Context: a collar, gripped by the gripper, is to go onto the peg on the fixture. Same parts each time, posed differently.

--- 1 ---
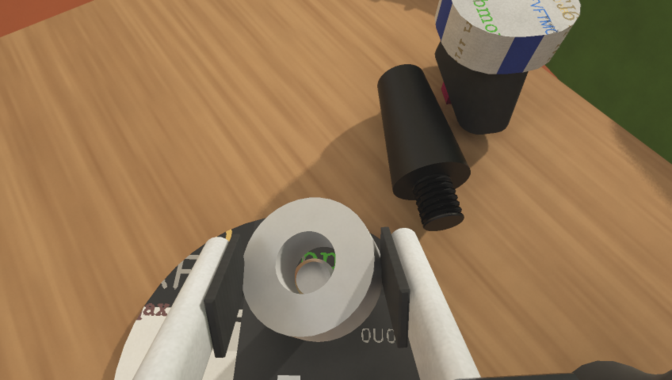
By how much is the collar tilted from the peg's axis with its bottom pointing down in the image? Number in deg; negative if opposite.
-1
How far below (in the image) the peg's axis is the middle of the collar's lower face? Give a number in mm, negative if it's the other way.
-0.1
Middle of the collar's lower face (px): (321, 274)
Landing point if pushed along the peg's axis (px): (321, 278)

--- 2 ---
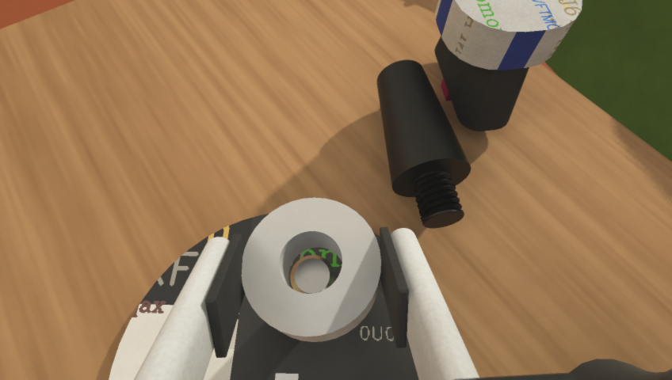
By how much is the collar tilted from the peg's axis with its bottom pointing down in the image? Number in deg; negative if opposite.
0
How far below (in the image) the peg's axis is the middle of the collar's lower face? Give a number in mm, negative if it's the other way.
0.4
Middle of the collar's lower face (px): (316, 274)
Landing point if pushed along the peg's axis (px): (317, 276)

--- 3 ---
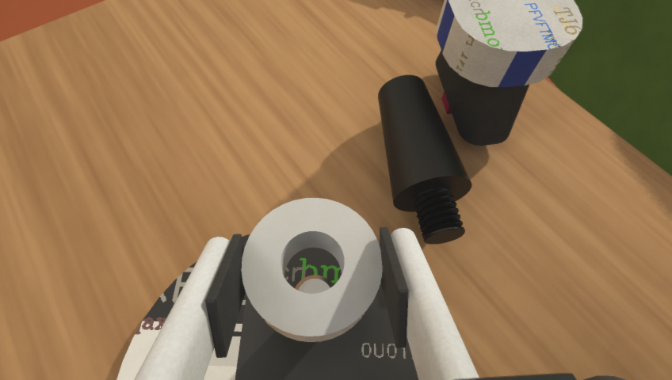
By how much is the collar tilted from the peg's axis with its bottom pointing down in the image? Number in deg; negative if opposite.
0
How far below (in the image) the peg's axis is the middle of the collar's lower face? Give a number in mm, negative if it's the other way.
-4.7
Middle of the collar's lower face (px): (313, 274)
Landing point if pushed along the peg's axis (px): (314, 279)

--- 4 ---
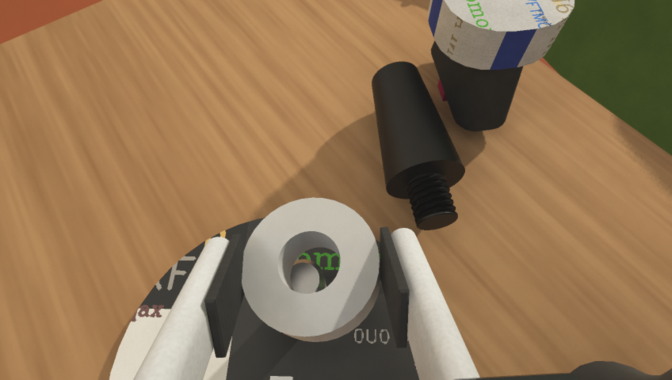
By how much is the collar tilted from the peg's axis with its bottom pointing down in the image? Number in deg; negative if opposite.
0
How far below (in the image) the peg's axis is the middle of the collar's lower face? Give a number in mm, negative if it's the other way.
-0.4
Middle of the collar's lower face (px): (318, 274)
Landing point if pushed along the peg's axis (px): (319, 277)

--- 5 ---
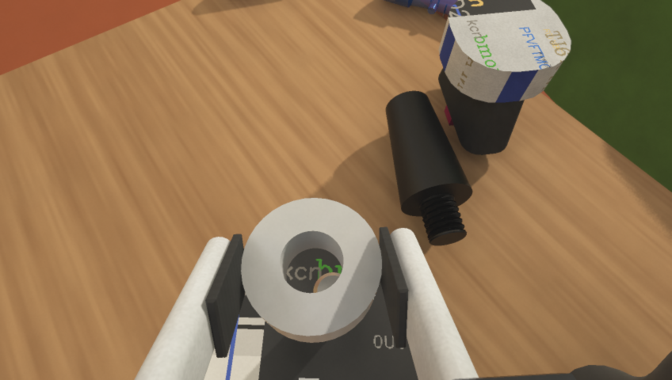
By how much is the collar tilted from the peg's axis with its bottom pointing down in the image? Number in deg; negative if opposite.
0
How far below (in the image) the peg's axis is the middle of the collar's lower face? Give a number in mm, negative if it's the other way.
0.2
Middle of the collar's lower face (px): (314, 275)
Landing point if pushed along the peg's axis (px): (317, 291)

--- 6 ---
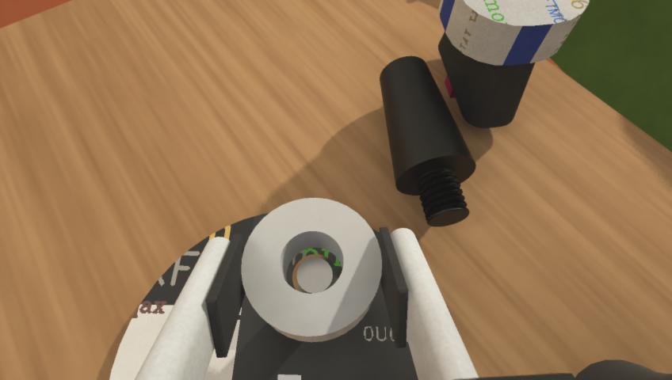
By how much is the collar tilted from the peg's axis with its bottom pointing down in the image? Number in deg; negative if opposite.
0
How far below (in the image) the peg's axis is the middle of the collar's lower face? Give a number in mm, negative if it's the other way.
0.0
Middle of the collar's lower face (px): (314, 274)
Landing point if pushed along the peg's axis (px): (314, 274)

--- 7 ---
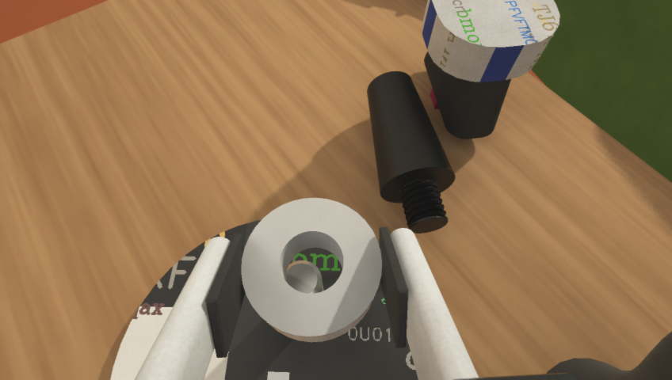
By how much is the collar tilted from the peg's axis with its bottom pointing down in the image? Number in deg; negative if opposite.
0
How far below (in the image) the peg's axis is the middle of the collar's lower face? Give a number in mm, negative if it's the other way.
1.1
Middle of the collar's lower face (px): (314, 274)
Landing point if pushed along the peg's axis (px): (316, 283)

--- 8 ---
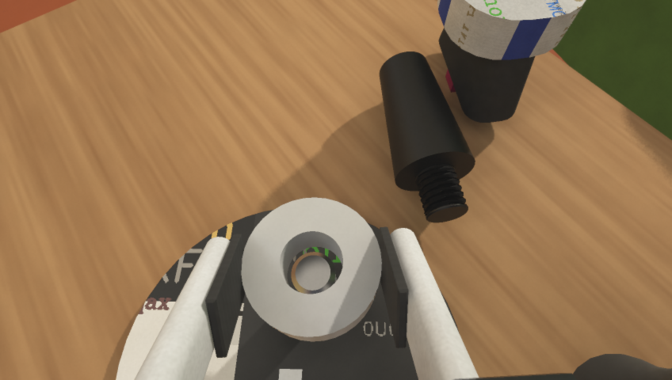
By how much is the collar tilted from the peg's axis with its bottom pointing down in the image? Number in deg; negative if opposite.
0
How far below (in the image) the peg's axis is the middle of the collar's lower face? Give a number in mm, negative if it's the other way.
0.9
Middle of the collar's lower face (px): (315, 274)
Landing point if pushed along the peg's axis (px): (315, 275)
